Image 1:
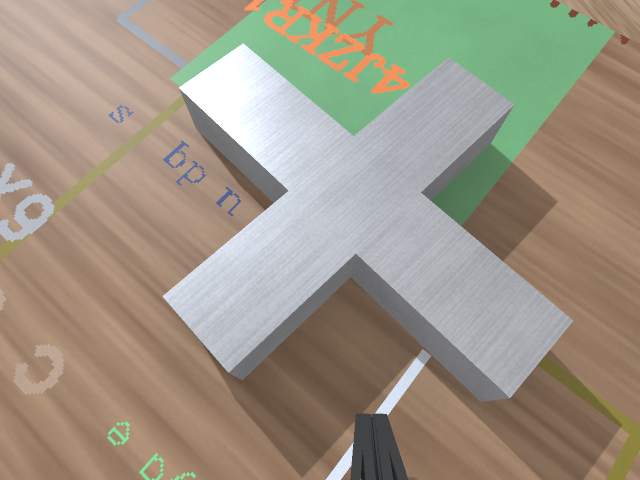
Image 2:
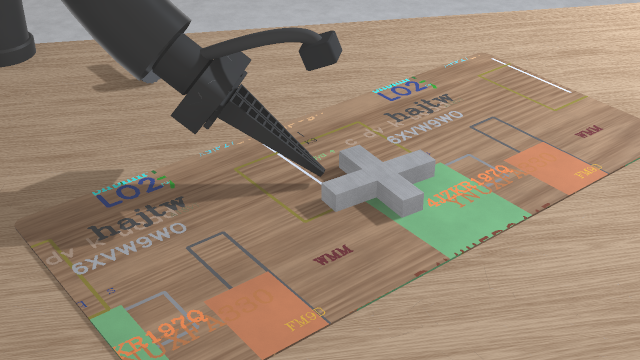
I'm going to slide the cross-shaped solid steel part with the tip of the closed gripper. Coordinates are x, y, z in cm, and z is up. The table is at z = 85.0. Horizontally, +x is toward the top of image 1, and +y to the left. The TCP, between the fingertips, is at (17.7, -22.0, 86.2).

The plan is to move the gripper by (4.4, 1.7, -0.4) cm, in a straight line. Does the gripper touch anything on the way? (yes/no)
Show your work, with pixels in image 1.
Path of the gripper's tip: (370, 422) to (303, 258)
Height above the table: 1.2 cm to 0.8 cm
After 3.1 cm, a finger hits the cross-shaped solid steel part at (312, 300).
Answer: yes

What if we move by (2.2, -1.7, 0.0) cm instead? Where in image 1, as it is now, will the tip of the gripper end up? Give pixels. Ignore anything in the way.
(433, 332)

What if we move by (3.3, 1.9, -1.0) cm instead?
(298, 301)
